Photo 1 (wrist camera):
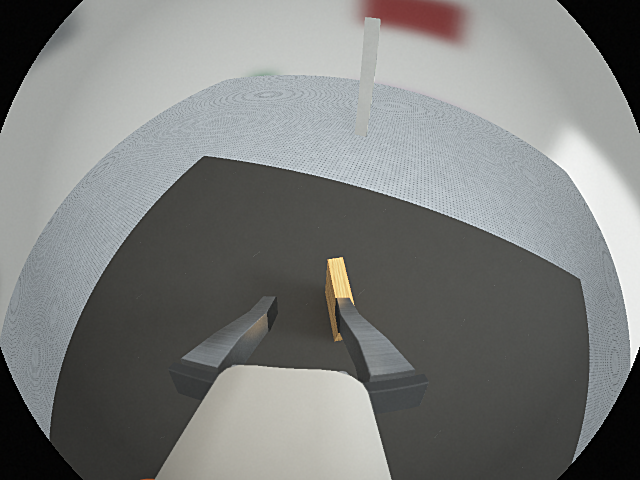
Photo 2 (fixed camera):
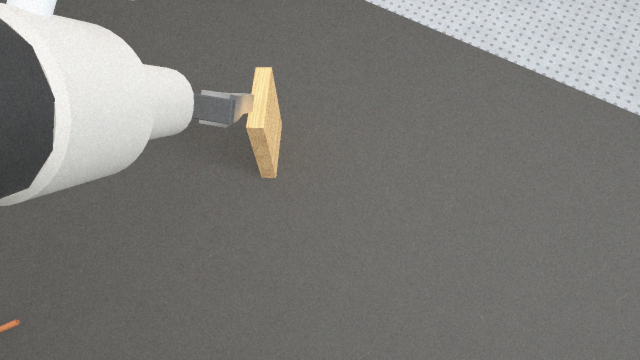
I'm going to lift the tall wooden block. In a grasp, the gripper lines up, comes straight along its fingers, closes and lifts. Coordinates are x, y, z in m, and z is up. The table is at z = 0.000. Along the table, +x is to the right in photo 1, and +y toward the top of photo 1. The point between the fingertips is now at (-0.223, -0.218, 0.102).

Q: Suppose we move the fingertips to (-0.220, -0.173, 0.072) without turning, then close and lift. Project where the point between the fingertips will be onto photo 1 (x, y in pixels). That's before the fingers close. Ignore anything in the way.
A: (312, 271)

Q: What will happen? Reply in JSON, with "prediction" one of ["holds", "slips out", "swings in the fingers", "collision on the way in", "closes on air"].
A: {"prediction": "collision on the way in"}
